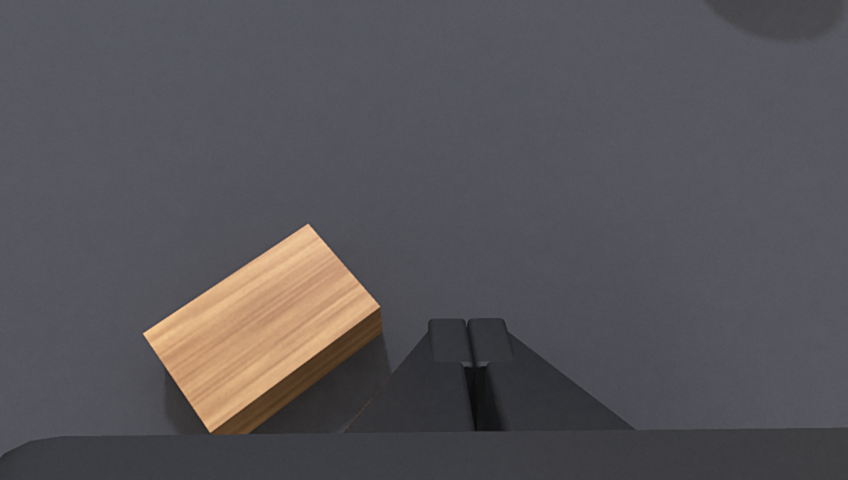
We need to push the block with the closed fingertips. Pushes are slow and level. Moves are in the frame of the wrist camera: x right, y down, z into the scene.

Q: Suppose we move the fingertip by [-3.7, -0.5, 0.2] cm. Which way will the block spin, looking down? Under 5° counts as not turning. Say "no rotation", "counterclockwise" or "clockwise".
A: counterclockwise
